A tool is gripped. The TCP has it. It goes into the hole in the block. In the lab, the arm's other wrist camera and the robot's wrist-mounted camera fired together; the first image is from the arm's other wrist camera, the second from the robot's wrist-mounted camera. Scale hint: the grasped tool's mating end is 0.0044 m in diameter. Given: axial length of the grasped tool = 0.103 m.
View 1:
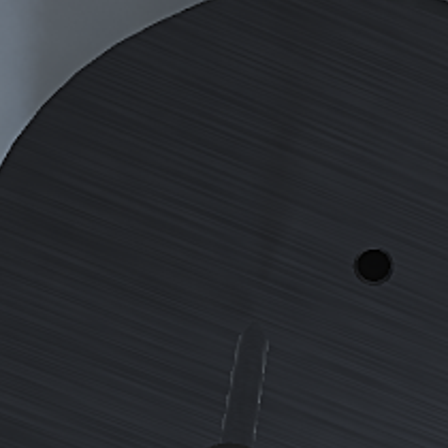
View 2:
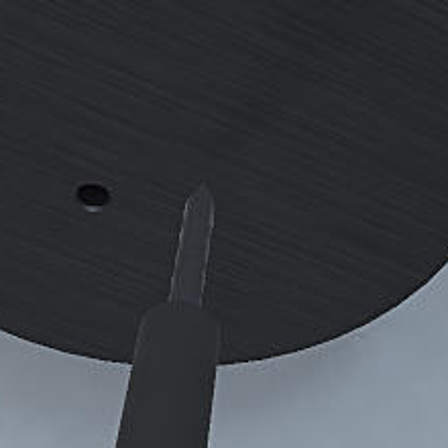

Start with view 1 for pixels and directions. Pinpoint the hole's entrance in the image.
(373, 266)
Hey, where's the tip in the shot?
(256, 321)
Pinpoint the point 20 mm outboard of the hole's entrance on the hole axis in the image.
(367, 300)
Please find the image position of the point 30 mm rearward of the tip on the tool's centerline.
(238, 430)
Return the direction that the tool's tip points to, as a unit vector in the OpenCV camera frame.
[0.00, -0.52, 0.85]
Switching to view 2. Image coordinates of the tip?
(203, 184)
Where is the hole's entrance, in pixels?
(92, 197)
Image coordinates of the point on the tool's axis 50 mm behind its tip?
(173, 374)
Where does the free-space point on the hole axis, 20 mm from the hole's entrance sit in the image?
(77, 287)
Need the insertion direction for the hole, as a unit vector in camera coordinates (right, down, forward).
[0.00, -0.70, 0.72]
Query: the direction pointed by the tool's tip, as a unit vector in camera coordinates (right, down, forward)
[0.00, -0.52, 0.85]
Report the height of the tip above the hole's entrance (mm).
3.1 mm
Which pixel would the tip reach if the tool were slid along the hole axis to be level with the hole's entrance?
(205, 171)
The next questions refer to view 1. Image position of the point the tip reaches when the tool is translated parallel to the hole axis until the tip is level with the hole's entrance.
(258, 316)
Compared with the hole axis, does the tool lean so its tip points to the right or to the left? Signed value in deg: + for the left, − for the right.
6
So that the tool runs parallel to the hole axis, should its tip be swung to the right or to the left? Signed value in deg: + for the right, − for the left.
6
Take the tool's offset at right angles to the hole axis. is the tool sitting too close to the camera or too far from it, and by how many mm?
too far from the camera, 12.7 mm
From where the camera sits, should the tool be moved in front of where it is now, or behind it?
in front
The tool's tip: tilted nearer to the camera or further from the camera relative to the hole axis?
nearer
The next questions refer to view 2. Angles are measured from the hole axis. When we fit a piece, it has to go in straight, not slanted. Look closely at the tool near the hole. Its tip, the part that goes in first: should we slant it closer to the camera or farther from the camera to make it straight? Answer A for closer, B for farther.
A
